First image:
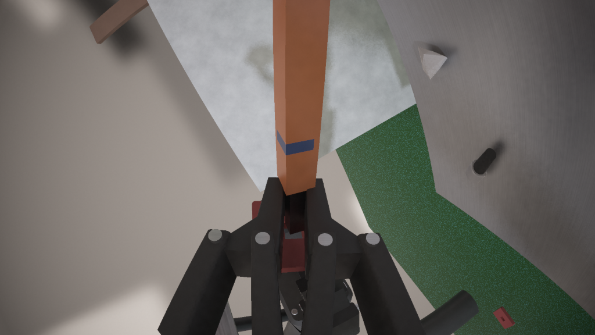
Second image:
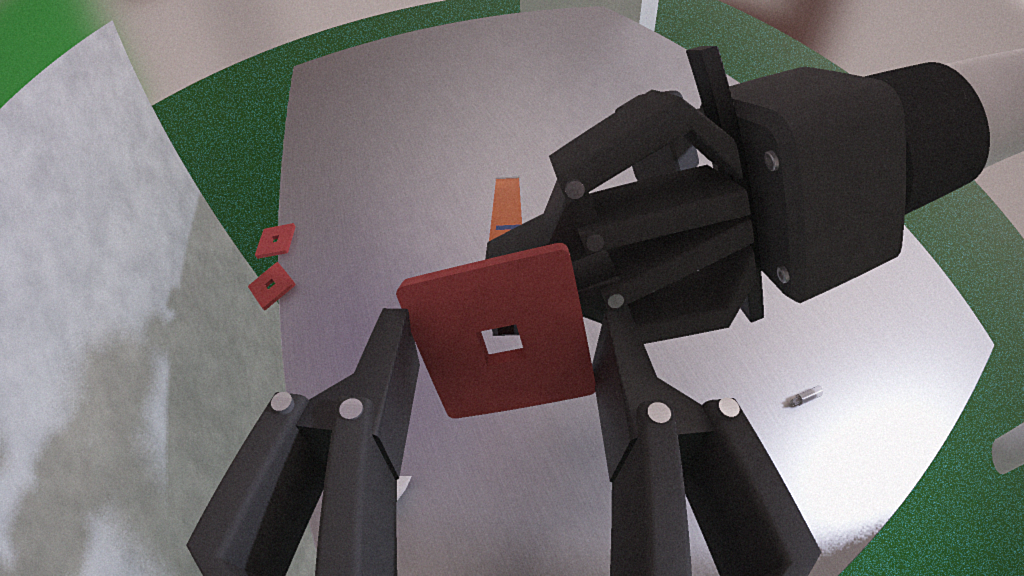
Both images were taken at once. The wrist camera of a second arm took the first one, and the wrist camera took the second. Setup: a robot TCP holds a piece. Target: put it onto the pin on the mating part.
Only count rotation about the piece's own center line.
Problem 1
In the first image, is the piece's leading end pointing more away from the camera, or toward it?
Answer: Toward
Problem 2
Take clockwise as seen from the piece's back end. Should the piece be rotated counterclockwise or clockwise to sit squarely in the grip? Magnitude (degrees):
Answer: Clockwise, 15 degrees
